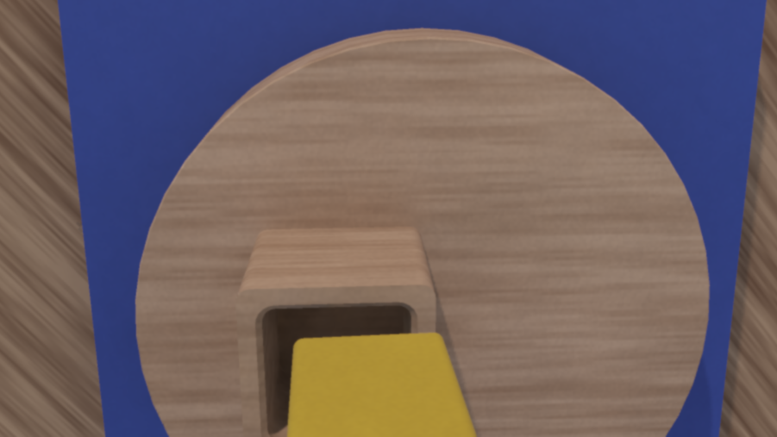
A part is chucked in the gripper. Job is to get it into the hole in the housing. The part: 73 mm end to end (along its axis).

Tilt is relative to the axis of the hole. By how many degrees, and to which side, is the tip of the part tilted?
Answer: 2° to the left
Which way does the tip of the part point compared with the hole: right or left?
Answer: Left
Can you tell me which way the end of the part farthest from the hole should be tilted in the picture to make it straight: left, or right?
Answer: Left
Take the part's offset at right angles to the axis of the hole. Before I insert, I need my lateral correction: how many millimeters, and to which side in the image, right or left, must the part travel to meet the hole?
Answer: 4.2 mm, left
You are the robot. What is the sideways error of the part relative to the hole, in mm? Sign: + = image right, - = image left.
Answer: +4.2 mm
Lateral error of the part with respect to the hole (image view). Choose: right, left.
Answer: Right
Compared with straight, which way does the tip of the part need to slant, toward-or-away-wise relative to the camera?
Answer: Toward the camera
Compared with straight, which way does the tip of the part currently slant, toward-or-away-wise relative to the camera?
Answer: Away from the camera
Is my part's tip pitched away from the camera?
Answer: Yes.
